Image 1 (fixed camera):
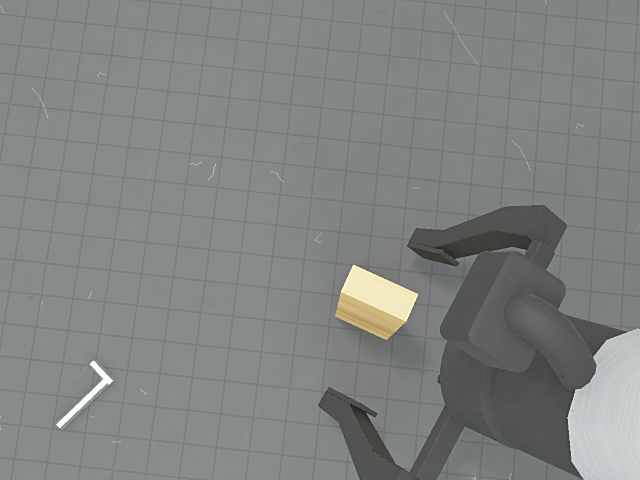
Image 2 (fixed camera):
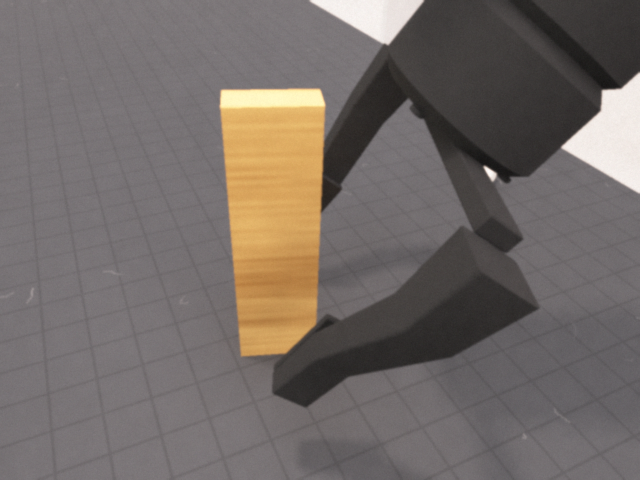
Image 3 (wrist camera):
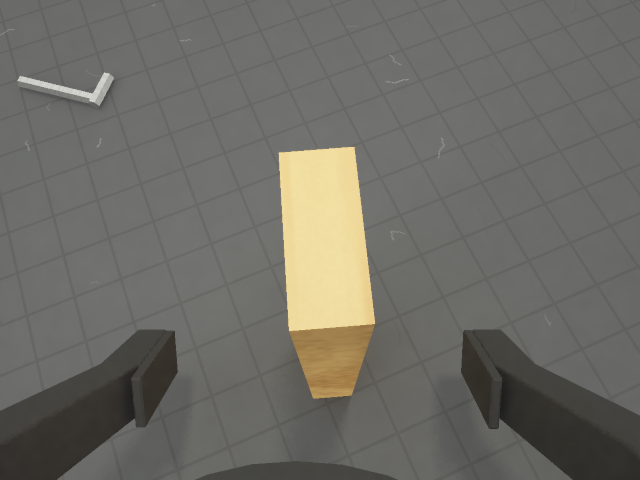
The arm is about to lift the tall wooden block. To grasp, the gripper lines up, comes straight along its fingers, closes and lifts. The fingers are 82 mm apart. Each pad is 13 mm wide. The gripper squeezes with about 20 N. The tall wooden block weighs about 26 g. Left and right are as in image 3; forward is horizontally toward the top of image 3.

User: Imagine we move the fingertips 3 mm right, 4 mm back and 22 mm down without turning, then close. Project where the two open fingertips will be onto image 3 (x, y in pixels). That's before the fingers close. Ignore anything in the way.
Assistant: (204, 373) and (458, 374)

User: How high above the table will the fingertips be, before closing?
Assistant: 12 mm

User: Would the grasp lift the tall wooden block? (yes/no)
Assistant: yes
